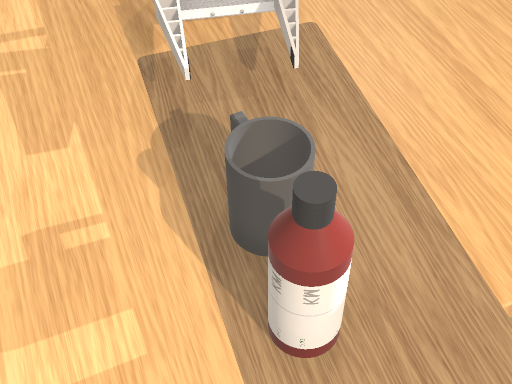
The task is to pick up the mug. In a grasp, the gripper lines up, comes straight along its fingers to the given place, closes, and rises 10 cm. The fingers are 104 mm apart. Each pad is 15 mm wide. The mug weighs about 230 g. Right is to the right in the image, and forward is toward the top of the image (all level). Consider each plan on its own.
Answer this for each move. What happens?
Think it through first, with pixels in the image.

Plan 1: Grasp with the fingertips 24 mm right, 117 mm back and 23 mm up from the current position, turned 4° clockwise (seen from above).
Open fingertips: [207, 137] and [327, 129]
Their height above the table: 89 mm
Way in: clear.
The fingers overlap it by 33 mm from their tips.
Width at the pads: 36 mm
Once gripped, the pads press on it head-on.
Weight: about 230 g
Center of mass: [266, 188]
The pads can hold that.
Answer: It's held firmly, and lifts cleanly.

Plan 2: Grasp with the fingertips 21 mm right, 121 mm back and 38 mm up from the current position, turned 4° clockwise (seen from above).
Open fingertips: [201, 127] and [325, 119]
Their height above the table: 104 mm
Way in: clear.
The fingers overlap it by 11 mm from their tips.
They meet a corner or a slope.
That's too steep for friction to hold.
Answer: It slips out as the fingers close.

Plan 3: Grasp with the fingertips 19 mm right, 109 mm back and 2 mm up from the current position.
Open fingertips: [203, 150] and [318, 136]
Their height above the table: 68 mm
Way in: clear.
The fingers overlap it by 25 mm from their tips.
Width at the pads: 10 mm
Once gripped, the pads press on it head-on.
Weight: about 230 g
Center of mass: [266, 188]
The pads can hold that.
Answer: It's held firmly, and lifts cleanly.

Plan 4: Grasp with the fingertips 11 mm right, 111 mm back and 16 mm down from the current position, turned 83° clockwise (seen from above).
Open fingertips: [238, 122] and [270, 201]
Their height above the table: 50 mm
Way in: a finger hits the mug at [311, 197].
Answer: A finger hits the mug on the way in.

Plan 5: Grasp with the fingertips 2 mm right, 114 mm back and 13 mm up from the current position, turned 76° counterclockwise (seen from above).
Open fingertips: [235, 183] and [247, 99]
Their height above the table: 79 mm
Way in: a finger hits the mug at [232, 188].
Answer: A finger hits the mug on the way in.
